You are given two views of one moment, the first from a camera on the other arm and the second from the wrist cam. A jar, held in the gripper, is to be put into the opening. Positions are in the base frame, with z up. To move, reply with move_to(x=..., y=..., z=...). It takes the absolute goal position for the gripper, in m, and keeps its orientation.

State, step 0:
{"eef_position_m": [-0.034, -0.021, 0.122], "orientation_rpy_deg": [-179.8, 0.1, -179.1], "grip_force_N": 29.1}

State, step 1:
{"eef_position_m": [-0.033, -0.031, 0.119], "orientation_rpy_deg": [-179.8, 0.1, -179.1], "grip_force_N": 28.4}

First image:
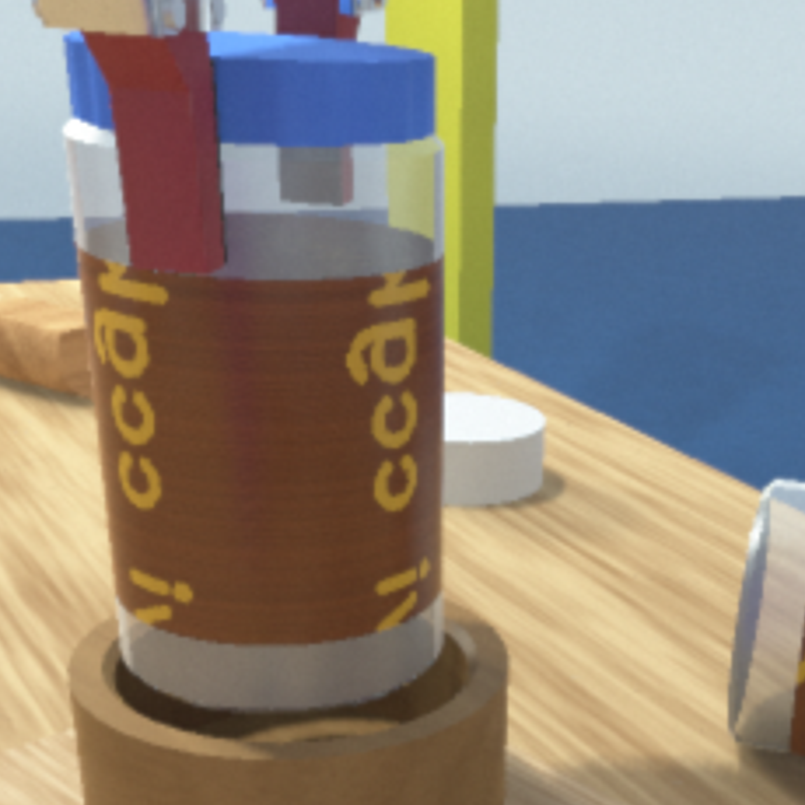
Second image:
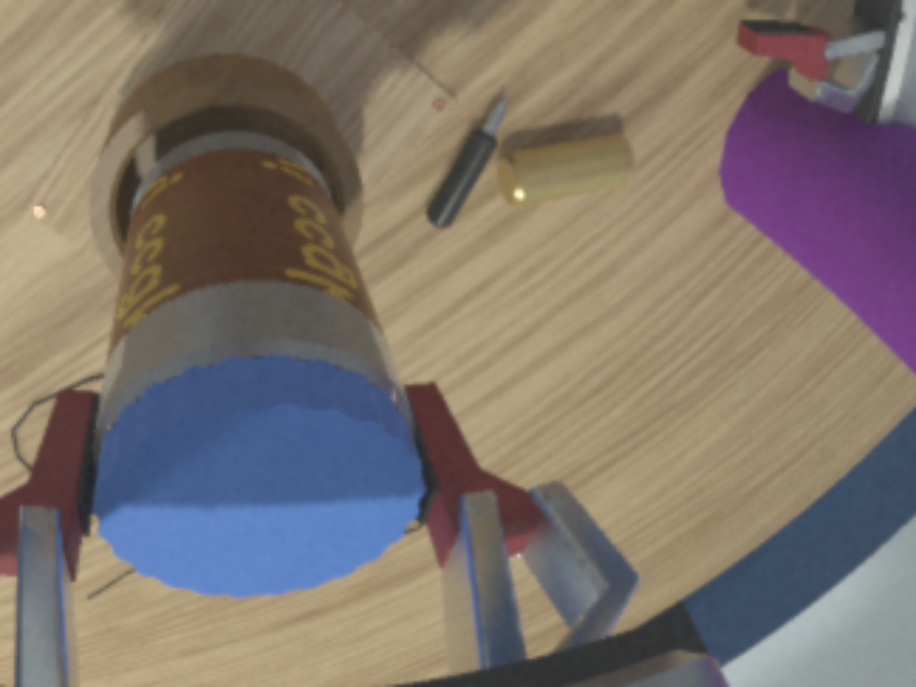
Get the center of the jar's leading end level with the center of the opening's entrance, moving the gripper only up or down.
move_to(x=-0.033, y=-0.031, z=0.117)
